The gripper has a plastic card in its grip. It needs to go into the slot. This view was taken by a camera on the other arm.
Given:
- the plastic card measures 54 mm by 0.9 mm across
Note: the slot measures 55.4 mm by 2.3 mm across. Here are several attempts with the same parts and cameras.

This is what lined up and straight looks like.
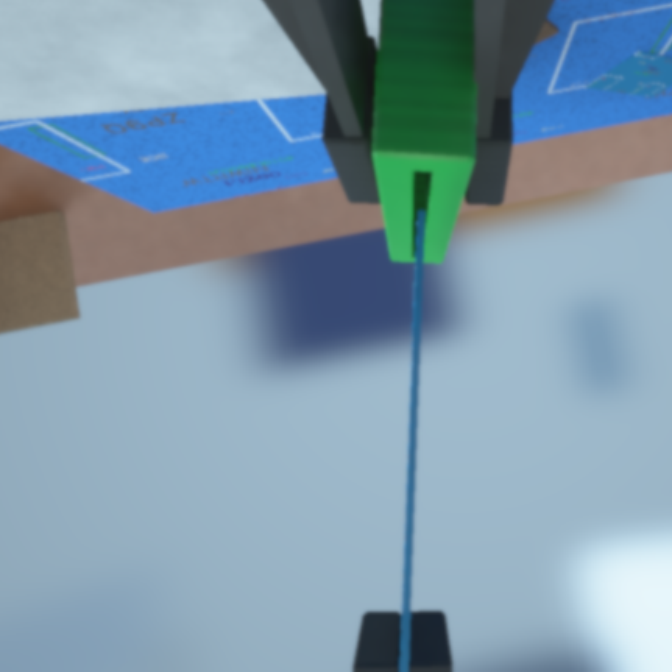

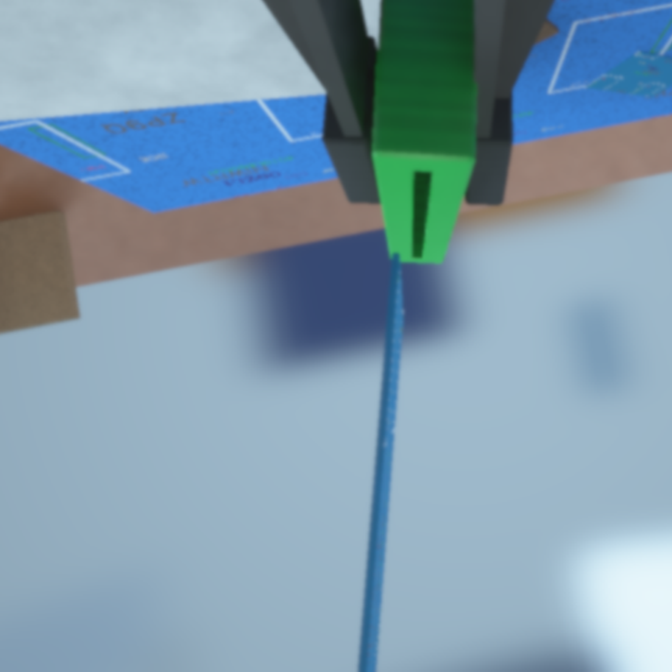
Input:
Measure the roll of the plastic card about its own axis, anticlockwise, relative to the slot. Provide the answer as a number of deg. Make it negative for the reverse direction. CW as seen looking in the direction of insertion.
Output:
0

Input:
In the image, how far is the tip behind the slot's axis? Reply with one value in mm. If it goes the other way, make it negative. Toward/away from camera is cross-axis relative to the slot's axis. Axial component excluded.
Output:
-1.3

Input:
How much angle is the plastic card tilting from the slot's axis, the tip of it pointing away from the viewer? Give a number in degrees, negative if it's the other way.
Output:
4

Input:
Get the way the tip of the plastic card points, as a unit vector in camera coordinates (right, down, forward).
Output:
[0.06, -0.98, 0.19]

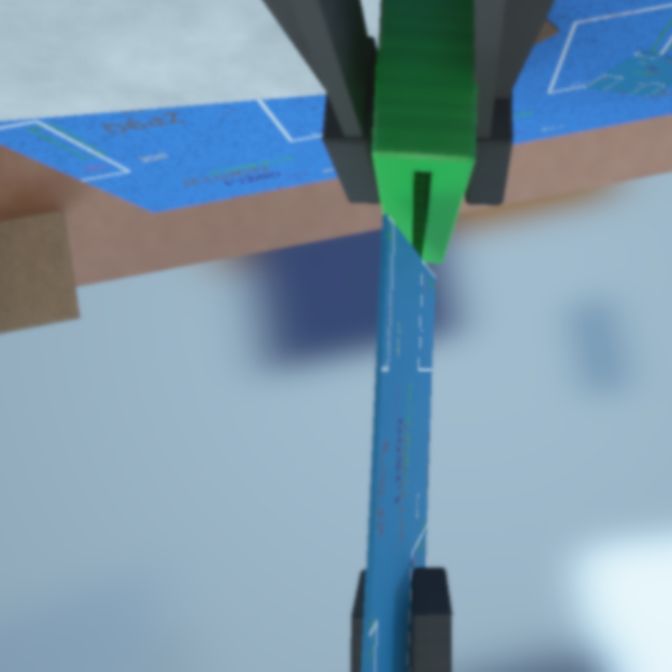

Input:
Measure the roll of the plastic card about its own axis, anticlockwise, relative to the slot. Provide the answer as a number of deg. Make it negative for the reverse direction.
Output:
10

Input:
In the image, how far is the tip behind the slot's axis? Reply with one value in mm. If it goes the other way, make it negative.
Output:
11.9

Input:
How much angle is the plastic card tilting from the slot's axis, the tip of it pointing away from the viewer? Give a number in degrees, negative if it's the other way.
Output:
0

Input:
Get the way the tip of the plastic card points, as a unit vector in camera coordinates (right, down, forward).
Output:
[0.03, -0.99, 0.13]

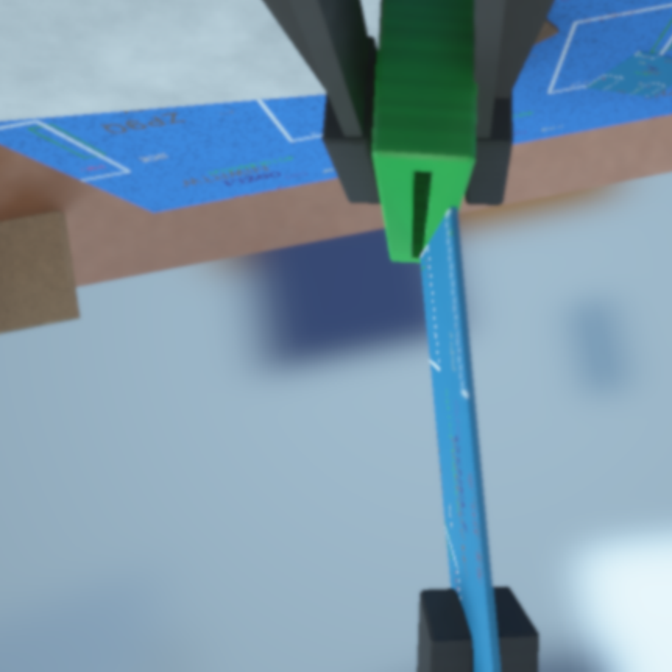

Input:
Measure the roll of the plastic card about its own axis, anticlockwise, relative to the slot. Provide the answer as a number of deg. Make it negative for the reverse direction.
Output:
-2

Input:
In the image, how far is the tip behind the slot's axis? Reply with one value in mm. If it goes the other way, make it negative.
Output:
-3.6

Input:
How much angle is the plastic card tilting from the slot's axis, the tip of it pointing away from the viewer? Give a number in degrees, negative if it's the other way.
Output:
-6

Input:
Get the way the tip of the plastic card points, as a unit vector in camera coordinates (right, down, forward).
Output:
[-0.09, -1.00, 0.02]

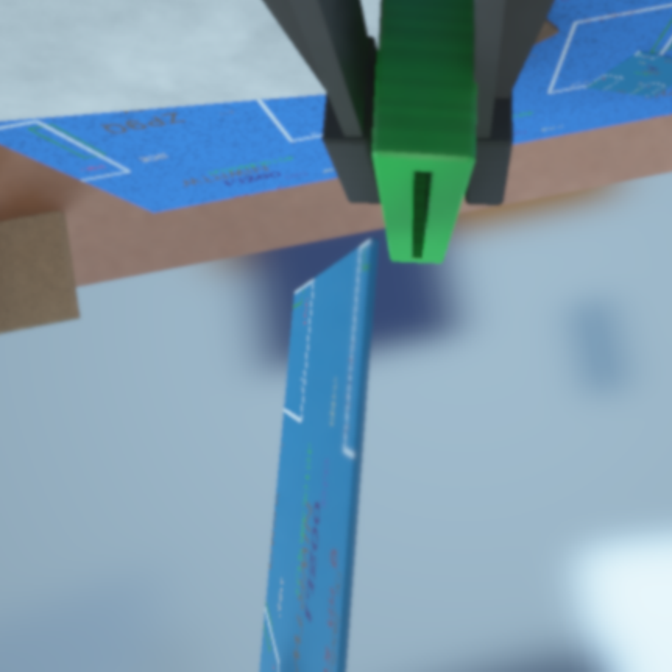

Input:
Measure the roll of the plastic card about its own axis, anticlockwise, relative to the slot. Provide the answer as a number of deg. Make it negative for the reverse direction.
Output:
-19

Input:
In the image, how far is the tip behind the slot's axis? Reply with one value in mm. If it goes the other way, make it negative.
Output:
-9.7

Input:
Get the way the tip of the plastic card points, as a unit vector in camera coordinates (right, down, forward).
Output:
[0.05, -0.99, 0.13]

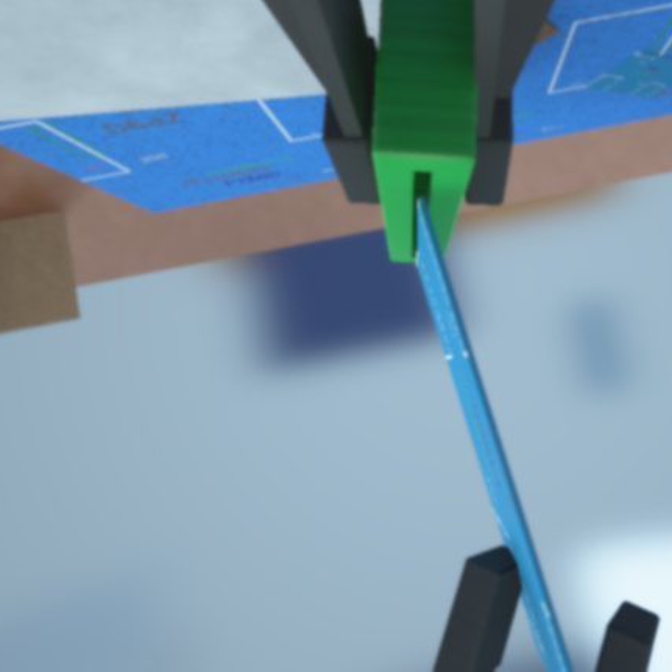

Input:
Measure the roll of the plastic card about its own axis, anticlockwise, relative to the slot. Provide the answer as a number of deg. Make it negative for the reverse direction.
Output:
1

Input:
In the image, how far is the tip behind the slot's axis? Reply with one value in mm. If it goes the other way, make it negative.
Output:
6.7

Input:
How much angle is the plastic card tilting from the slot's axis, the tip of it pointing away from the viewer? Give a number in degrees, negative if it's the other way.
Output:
0

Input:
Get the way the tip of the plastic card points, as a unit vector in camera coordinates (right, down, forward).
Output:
[-0.30, -0.95, 0.08]

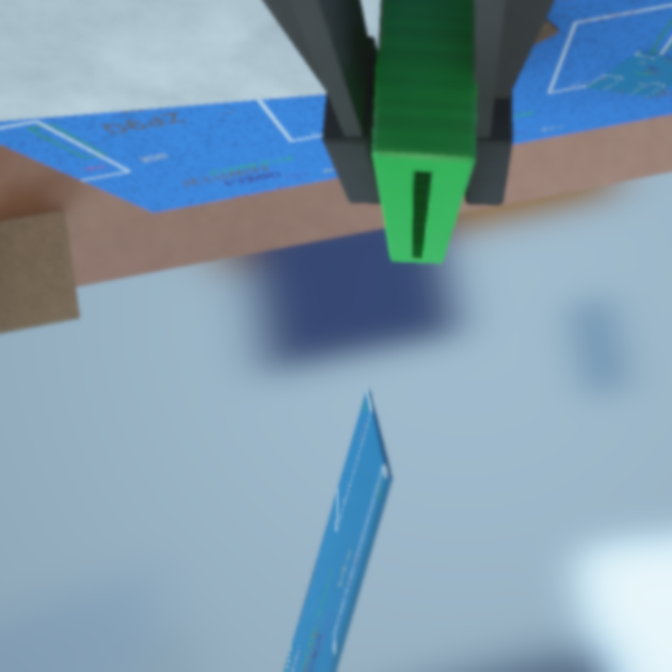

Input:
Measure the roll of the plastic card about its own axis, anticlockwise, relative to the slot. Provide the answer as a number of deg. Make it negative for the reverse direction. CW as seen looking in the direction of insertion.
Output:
-8

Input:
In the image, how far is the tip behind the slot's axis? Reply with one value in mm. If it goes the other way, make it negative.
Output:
3.1

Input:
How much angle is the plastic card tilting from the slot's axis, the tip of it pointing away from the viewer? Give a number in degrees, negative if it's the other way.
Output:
-8

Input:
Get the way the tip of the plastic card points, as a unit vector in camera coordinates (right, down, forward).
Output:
[0.28, -0.96, 0.02]

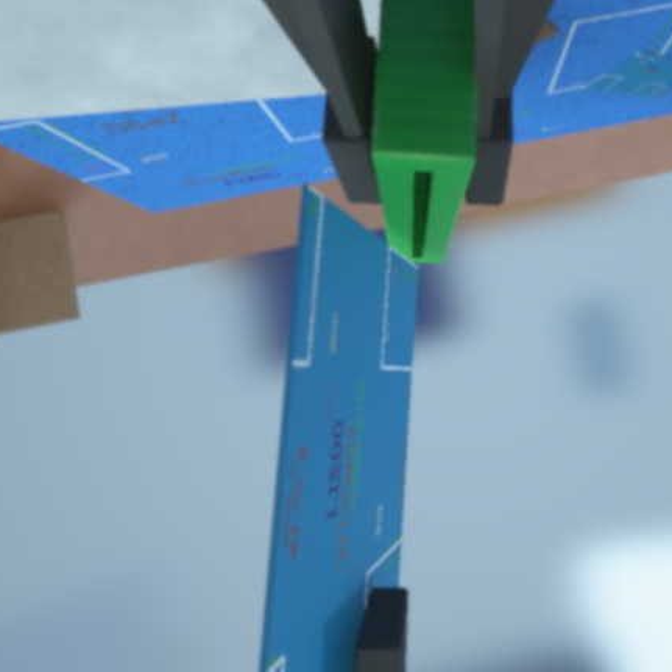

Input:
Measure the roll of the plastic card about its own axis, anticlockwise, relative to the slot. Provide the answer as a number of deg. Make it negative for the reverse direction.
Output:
15

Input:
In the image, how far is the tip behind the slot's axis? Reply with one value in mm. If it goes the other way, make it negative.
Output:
1.3

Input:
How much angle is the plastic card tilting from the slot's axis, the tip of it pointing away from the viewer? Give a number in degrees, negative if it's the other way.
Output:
0

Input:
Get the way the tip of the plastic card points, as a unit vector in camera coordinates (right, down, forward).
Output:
[0.05, -0.99, 0.13]
